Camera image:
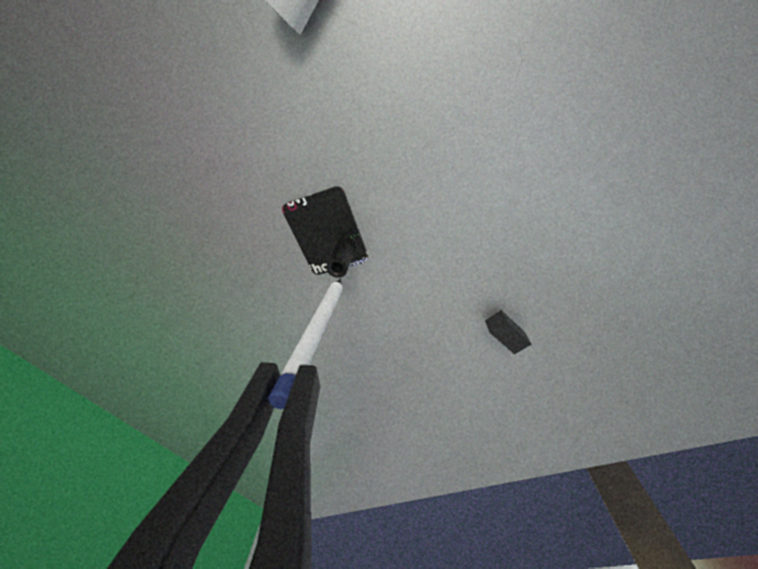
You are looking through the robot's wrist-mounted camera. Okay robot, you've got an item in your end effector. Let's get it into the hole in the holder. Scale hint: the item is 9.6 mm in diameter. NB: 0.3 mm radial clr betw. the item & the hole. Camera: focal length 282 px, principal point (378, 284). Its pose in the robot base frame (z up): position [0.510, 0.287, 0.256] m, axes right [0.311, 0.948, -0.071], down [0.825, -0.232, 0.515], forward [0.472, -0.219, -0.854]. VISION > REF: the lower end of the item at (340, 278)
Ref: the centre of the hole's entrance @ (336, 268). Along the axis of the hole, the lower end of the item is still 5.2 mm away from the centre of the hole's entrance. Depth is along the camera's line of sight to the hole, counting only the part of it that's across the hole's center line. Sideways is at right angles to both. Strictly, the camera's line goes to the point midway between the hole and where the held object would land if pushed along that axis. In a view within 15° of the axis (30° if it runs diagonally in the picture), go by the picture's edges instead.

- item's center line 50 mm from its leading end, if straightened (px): (327, 315)
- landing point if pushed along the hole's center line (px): (342, 275)
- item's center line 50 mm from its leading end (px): (326, 308)

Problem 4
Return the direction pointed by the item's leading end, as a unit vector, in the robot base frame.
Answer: [0.12, -0.04, -0.99]

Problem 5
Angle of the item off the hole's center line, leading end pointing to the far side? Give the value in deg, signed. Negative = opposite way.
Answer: +6.4

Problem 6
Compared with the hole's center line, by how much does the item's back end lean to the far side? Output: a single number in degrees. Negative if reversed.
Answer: -6.4
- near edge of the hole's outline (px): (338, 263)

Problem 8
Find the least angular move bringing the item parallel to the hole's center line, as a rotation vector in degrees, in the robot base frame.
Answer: [2, 7, 0]

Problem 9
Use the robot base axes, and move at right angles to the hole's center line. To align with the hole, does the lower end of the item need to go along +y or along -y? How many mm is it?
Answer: -y, 2 mm

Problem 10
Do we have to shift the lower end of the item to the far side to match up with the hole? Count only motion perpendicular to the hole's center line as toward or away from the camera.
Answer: no

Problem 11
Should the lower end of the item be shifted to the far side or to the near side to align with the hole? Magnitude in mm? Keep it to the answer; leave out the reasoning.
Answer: near side, 5 mm
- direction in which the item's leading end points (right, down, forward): [0.07, -0.41, 0.91]
